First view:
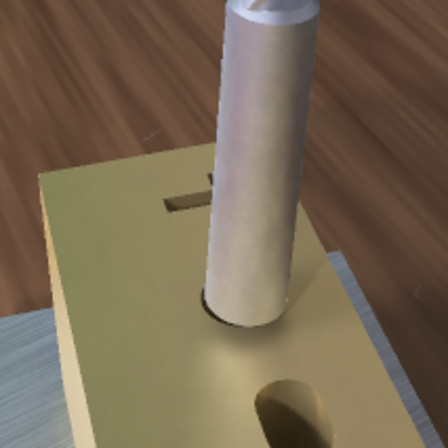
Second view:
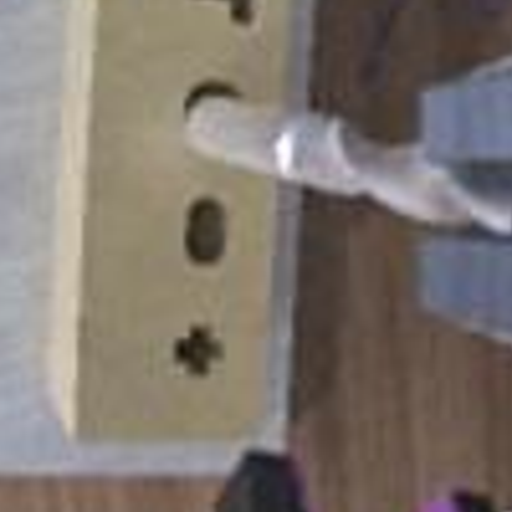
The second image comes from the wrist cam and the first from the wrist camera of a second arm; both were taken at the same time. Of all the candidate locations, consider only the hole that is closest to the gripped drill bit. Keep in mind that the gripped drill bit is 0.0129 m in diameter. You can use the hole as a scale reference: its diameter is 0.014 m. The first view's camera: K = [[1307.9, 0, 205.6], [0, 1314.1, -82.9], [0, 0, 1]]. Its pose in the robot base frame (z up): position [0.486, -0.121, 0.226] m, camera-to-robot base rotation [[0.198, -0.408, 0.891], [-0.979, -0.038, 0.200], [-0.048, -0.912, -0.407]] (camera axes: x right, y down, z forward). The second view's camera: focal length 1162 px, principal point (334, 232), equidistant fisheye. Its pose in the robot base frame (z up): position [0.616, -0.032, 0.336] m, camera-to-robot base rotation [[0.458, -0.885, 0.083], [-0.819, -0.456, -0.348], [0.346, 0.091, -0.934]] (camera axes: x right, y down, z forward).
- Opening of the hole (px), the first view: (244, 296)
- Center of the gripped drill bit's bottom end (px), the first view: (245, 302)
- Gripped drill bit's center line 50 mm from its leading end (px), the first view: (270, 27)
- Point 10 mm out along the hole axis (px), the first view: (242, 245)
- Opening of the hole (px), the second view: (214, 110)
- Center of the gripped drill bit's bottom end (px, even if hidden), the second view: (212, 125)
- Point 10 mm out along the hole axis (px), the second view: (225, 110)
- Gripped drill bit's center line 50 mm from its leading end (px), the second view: (303, 146)
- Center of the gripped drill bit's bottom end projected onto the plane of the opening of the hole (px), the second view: (210, 125)
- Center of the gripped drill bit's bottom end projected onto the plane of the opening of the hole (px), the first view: (245, 310)
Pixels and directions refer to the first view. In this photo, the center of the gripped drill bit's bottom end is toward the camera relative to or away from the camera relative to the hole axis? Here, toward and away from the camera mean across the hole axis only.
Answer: Toward
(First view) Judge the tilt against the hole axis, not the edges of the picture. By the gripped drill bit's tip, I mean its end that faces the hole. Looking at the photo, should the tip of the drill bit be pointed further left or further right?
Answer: It should be pointed further right.
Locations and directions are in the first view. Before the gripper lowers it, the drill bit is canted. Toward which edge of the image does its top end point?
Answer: Right
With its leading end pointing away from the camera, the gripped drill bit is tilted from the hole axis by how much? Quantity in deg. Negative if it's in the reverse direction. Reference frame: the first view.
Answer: 2
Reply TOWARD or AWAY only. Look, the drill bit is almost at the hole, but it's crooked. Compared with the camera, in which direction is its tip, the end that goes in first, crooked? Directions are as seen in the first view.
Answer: AWAY
